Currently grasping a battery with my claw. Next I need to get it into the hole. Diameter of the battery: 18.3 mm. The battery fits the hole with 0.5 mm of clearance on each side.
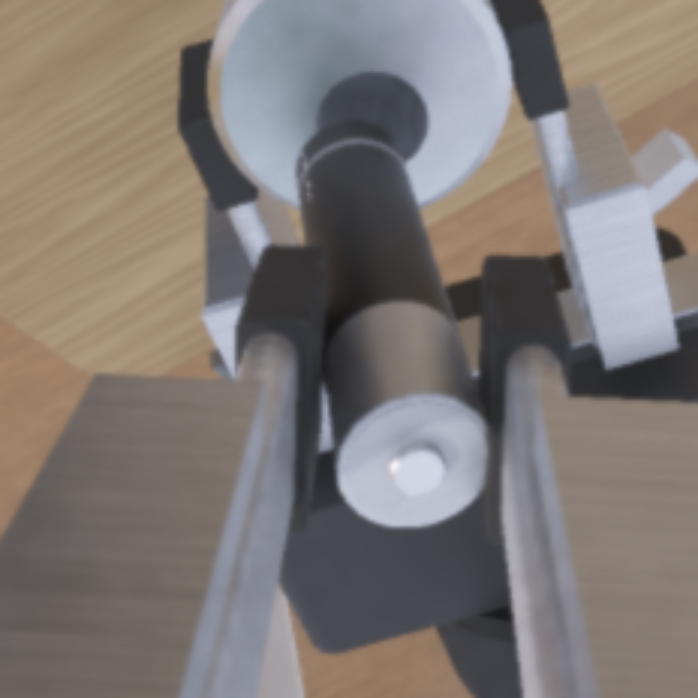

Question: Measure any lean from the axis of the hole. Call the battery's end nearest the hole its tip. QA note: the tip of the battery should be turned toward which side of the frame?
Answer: Right
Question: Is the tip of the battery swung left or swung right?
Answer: It's swung left.
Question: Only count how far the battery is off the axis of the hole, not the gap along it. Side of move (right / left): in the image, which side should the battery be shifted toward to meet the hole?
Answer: Right
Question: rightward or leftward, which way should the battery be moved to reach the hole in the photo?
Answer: rightward
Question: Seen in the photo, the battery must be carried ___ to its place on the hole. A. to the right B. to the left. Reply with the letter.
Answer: A
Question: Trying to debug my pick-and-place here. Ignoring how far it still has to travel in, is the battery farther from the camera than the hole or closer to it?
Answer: Farther
